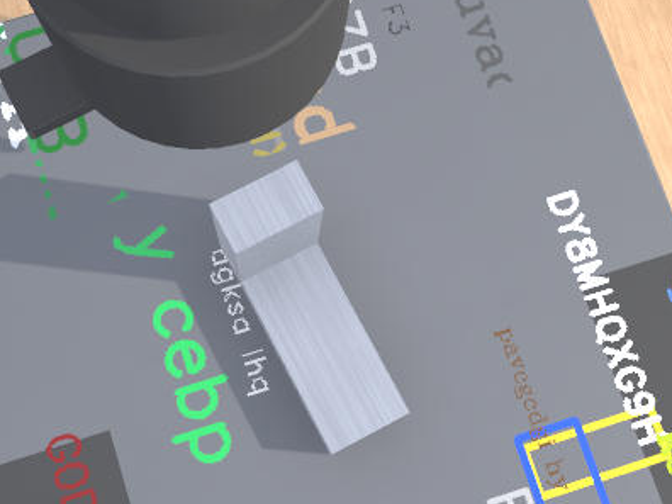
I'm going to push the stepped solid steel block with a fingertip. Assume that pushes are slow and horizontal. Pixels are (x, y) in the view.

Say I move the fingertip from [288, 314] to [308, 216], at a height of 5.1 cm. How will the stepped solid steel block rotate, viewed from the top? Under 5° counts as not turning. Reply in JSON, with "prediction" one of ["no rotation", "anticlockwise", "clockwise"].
{"prediction": "no rotation"}
